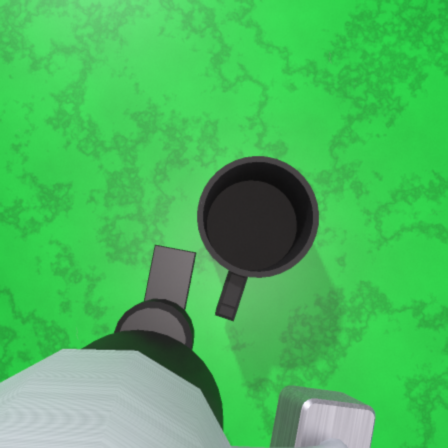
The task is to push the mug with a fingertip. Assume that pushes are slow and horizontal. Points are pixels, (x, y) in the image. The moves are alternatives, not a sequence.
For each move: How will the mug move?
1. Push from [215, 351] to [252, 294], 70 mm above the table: It slides, and turns counterclockwise by about 10° (seen from above).
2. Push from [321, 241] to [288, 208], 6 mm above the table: It slides, and turns counterclockwise by about 20° (seen from above).
